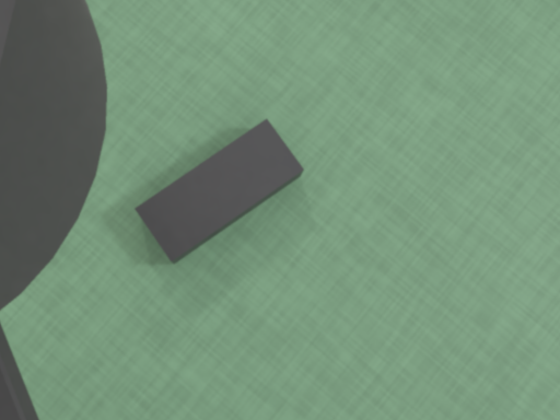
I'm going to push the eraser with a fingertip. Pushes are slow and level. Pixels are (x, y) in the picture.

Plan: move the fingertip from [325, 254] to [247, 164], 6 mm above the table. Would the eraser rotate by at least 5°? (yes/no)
yes
